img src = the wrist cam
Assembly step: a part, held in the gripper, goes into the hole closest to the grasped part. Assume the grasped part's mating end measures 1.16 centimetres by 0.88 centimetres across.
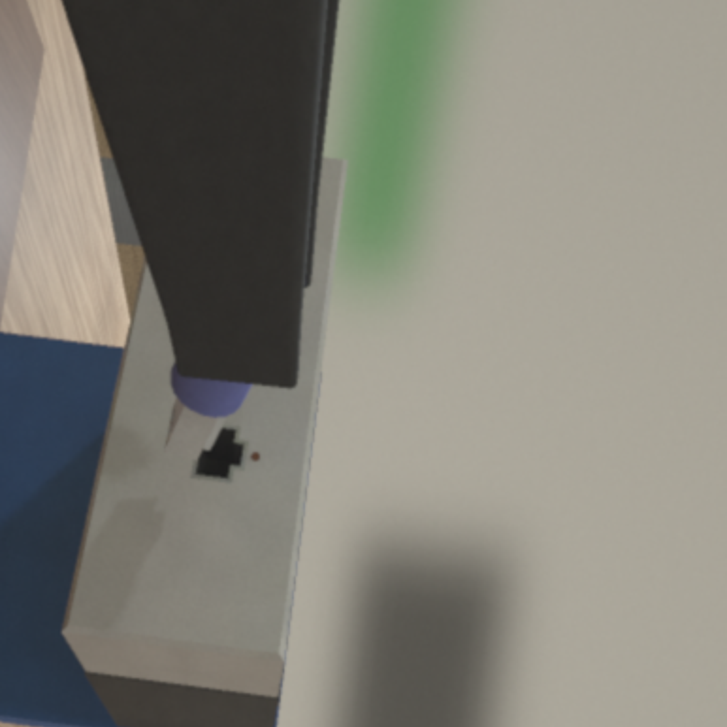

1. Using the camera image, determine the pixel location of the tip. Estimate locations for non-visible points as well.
(184, 433)

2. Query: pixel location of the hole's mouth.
(216, 451)

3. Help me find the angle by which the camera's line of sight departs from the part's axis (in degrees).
39°

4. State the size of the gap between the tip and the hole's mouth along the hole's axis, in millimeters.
14 mm

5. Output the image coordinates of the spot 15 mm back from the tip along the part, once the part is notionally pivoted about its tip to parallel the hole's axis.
(179, 391)

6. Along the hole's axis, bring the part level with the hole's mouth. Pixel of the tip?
(187, 466)

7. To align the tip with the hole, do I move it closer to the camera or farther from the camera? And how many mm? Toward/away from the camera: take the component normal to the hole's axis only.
farther, 3 mm

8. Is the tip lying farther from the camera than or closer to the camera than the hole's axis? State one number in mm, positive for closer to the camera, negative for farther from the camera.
3

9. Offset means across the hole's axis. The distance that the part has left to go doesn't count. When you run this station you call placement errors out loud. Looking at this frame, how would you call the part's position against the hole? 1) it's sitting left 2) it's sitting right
1

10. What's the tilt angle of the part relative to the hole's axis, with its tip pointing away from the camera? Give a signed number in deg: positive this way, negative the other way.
-5

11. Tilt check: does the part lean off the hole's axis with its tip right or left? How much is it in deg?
left, 19°

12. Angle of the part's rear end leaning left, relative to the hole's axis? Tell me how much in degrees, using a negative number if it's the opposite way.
-19

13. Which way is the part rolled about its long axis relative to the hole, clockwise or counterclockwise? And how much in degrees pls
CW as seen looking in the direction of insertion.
0°
